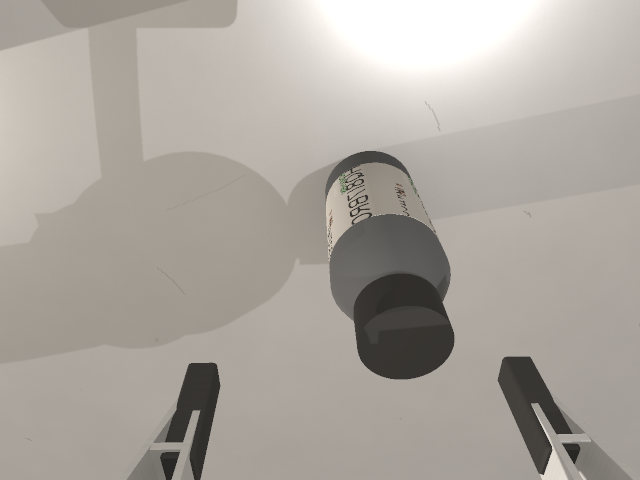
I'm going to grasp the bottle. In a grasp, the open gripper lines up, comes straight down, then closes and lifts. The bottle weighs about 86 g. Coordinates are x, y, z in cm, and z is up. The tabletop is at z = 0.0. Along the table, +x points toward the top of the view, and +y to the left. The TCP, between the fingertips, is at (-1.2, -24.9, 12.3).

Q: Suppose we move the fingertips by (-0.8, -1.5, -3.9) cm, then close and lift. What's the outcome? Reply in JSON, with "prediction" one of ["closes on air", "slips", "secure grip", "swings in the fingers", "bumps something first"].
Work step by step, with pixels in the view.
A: Open fingertips: (286, 302) and (499, 298)
Their height above the table: 8.3 cm
Way in: clear.
The fingers overlap it by 2.2 cm from their tips.
Width at the pads: 3.0 cm
Once gripped, the pads press on it about 25° from head-on.
Weight: about 86 g
Center of mass: (380, 241), 0.1 cm horizontally from the middle of where it's gripped
The pads can hold that.
Answer: {"prediction": "secure grip"}

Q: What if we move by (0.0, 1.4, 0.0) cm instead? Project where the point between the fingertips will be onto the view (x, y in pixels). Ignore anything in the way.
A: (305, 372)

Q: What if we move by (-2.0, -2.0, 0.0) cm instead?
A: (430, 424)

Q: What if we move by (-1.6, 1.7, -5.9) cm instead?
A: (297, 287)

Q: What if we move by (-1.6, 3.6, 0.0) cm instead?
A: (221, 416)

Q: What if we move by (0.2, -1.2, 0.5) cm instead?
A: (410, 377)
